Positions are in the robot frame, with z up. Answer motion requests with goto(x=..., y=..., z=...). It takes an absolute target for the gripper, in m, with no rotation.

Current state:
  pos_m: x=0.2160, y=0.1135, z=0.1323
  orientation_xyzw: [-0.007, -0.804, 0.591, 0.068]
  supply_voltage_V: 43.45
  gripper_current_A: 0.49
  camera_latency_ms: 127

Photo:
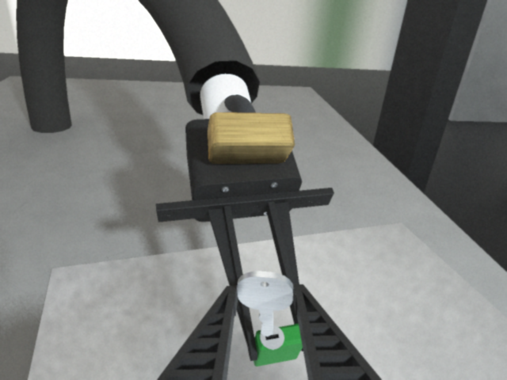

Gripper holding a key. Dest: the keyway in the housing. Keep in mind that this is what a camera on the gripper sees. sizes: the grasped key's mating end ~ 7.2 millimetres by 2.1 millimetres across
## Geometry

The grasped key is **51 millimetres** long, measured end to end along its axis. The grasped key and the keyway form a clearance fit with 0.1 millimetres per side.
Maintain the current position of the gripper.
goto(x=0.2160, y=0.1135, z=0.1323)
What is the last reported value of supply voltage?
43.45 V
